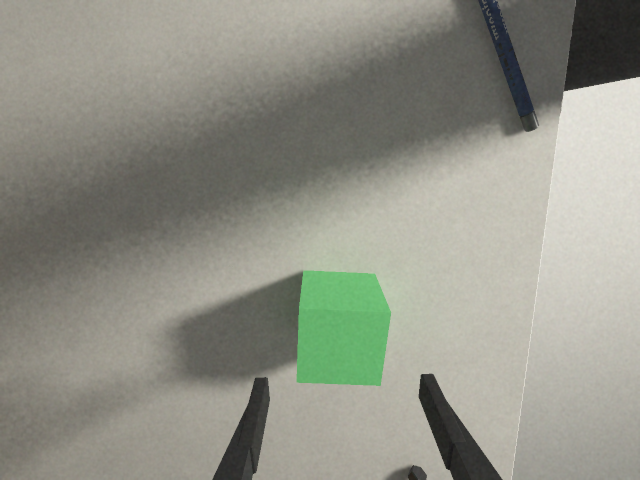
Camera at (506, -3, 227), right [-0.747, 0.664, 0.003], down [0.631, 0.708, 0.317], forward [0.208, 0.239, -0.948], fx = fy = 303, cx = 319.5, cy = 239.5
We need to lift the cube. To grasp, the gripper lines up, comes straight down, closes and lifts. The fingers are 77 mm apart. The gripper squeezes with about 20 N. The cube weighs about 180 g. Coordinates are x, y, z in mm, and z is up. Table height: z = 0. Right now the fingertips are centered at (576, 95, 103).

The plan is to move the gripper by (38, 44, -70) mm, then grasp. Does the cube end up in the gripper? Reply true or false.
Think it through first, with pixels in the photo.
Open fingertips: (288, 377) and (385, 375)
Their height above the table: 34 mm
Way in: clear.
Between the pads: nothing. They close 8 mm to the side of it.
Answer: false
